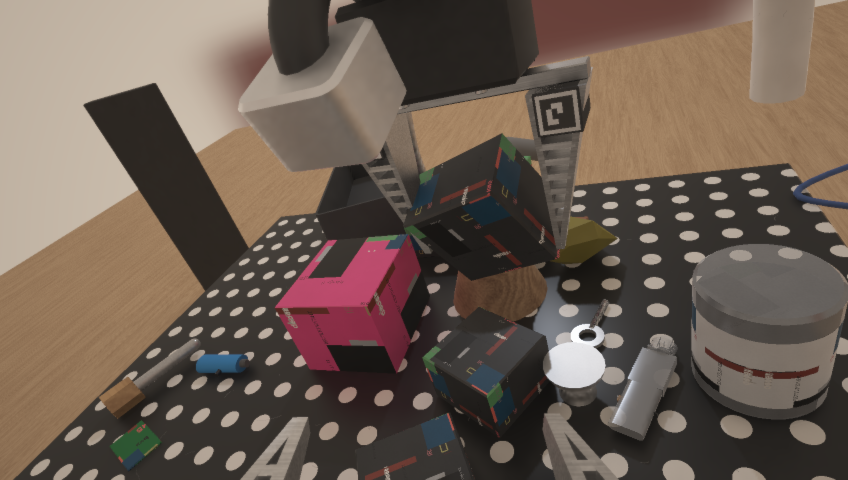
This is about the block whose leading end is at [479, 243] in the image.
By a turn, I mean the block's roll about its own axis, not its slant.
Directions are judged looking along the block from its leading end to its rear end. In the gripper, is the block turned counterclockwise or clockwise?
Counterclockwise
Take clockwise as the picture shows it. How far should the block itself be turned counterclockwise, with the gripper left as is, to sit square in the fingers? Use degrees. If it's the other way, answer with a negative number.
-21
